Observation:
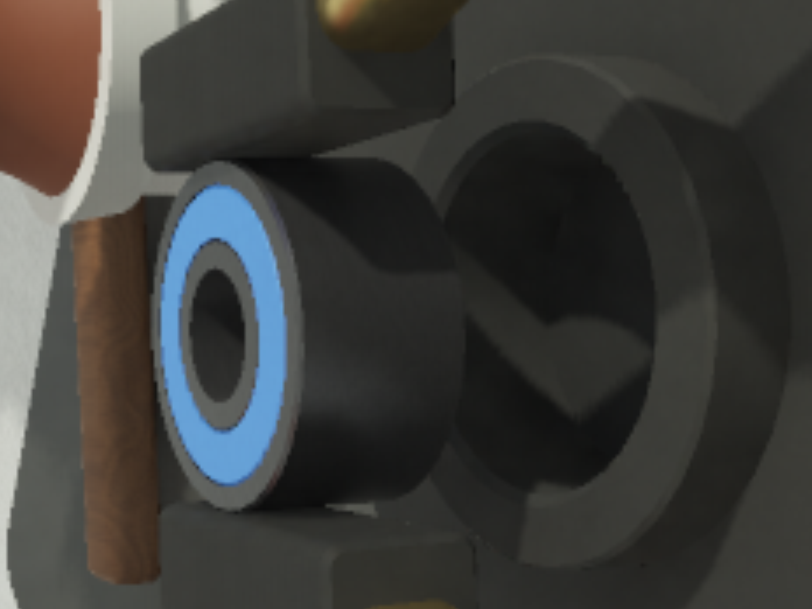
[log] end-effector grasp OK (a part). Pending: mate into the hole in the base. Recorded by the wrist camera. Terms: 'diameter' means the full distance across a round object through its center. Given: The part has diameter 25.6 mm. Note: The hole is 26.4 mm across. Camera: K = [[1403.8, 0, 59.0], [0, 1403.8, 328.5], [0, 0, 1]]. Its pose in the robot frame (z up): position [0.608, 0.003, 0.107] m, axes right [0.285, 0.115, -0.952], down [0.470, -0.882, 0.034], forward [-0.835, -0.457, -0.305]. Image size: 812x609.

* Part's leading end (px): (365, 329)
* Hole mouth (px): (520, 314)
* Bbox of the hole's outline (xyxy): [420, 132, 647, 494]
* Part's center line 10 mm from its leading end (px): (243, 334)
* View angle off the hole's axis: 54°
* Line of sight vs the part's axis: 60°
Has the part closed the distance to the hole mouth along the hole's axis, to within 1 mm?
No
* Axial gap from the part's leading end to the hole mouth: 9 mm
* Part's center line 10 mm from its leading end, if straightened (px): (243, 334)
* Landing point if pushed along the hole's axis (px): (472, 325)
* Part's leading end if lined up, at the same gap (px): (407, 318)
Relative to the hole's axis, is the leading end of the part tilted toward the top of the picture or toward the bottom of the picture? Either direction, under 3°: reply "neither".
neither
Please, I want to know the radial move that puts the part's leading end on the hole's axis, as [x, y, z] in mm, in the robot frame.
[4.8, 3.5, 0.0]
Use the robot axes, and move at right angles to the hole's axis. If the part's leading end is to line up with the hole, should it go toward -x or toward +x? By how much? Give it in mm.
5 mm +x
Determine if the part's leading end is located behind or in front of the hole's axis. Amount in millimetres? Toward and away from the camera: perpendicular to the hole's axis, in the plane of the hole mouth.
6 mm behind
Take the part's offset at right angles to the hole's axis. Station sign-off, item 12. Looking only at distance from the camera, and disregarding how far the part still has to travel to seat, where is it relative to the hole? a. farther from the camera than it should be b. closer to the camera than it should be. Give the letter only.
a
